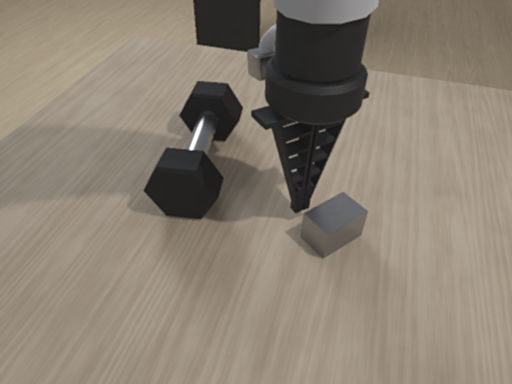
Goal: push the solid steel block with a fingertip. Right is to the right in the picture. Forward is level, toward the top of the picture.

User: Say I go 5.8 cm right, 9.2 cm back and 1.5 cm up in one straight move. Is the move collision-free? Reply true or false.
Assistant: false
